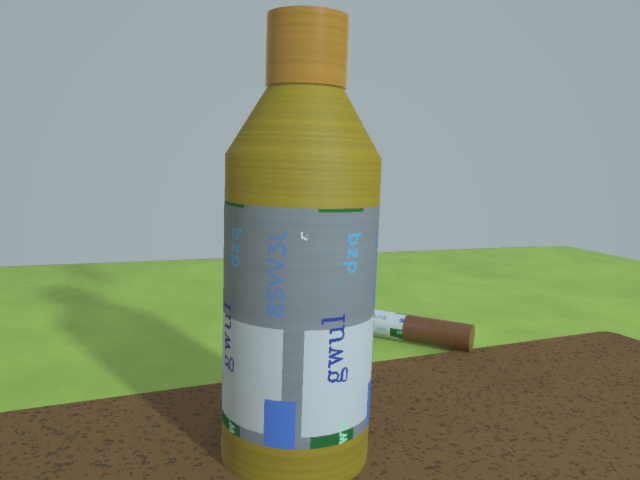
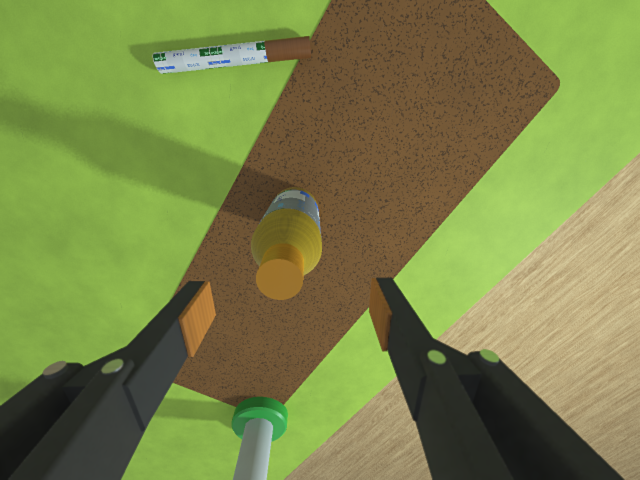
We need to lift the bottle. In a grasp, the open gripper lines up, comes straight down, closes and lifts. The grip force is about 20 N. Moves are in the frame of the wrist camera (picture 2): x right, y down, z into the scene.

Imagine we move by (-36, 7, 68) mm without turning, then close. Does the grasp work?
No.
